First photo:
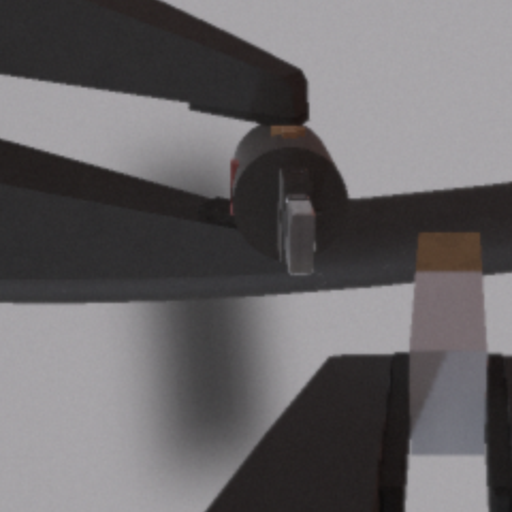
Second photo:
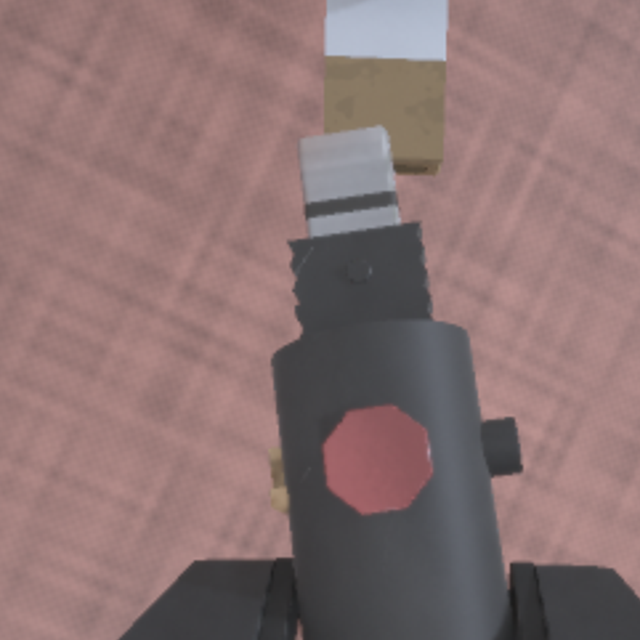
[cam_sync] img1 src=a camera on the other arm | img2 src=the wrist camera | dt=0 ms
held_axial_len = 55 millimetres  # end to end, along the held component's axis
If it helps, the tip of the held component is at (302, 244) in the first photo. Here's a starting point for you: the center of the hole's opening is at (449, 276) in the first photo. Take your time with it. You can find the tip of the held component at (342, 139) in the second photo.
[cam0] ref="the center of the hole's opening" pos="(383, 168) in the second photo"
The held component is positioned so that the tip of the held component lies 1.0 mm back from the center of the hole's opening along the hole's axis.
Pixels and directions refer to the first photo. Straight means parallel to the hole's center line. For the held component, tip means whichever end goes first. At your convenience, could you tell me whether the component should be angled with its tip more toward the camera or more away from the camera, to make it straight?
Away

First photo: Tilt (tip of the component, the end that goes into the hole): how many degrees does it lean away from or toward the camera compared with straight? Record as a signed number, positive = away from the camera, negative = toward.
-11°

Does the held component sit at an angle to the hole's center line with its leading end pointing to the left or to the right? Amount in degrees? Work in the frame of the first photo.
Right, 12°

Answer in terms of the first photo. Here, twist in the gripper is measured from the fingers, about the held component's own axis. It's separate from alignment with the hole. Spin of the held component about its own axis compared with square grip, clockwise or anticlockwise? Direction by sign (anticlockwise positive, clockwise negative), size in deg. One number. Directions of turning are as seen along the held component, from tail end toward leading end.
4

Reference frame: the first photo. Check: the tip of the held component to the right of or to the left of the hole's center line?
Left

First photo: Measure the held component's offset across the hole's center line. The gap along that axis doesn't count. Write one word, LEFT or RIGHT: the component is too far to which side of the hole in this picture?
LEFT

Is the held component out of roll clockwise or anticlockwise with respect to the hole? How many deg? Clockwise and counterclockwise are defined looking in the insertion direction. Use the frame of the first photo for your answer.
Anticlockwise, 5°
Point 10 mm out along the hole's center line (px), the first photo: (449, 237)
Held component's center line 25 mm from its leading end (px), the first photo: (288, 192)
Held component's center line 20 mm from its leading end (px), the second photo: (373, 374)
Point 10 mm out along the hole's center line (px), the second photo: (380, 270)
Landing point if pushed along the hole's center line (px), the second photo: (343, 127)
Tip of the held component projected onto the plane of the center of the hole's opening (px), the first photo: (300, 248)

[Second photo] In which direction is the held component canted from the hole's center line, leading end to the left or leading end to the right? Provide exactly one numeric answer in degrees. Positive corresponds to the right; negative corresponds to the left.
-8

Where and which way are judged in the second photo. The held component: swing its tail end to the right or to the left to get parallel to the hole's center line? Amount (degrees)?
Left, 8°
